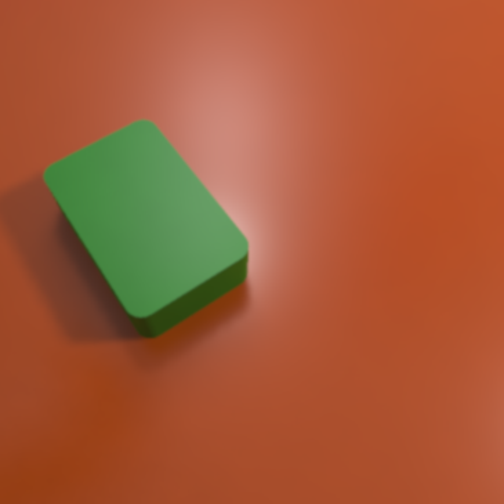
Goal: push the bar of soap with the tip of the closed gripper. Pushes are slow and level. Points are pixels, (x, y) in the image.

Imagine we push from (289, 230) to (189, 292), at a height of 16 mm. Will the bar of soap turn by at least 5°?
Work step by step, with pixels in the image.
In the image, it goes mostly left.
The center of mass is at (146, 223). Projected to the push's height, it's at (145, 218).
The push's line passes below the center of mass.
Pushing left, below the center of mass, turns it clockwise.
Answer: Yes
